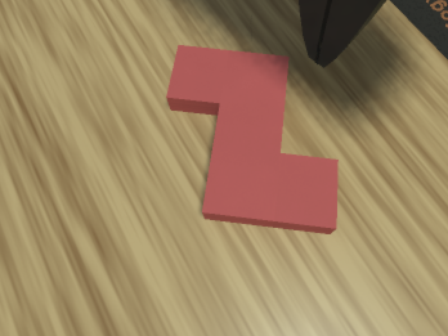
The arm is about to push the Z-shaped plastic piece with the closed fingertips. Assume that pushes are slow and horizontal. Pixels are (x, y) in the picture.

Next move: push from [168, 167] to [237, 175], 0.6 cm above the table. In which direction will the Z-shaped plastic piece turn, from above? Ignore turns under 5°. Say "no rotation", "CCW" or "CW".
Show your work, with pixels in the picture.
In the picture, it goes mostly right.
The center of mass is at [249, 133].
The push's line passes below the center of mass.
Pushing right, below the center of mass, turns it counterclockwise.
Answer: CCW
